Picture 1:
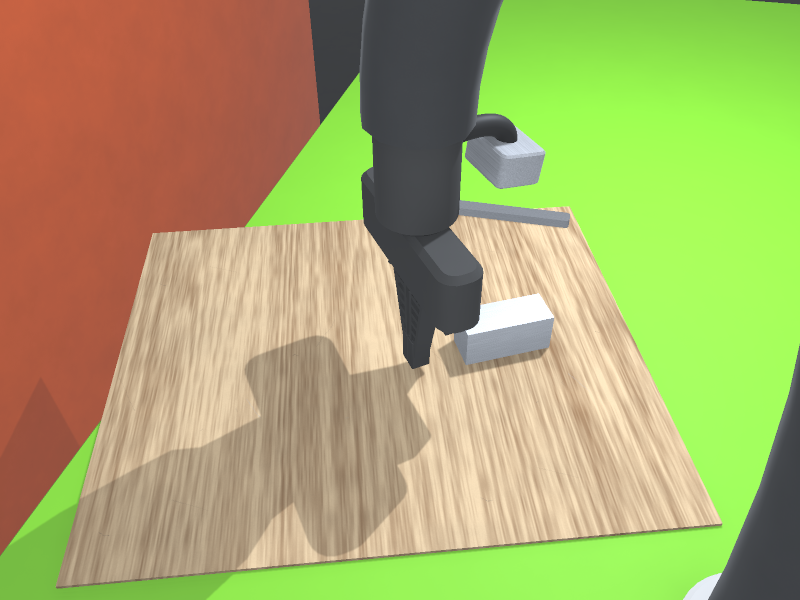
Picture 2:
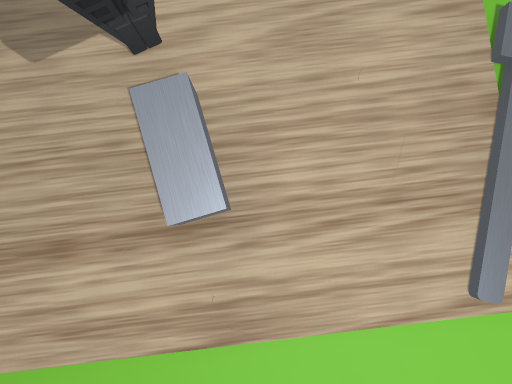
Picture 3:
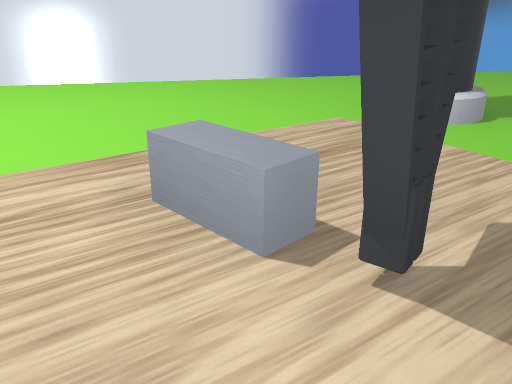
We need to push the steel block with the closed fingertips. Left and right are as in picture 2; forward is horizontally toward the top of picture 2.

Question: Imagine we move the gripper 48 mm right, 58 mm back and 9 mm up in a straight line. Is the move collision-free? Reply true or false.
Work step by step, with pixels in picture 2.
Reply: Path of the gripper's tip: [143, 37] to [225, 135]
Height above the table: 8 mm to 17 mm
After 33 mm, a finger hits the steel block at [160, 80].
Answer: false
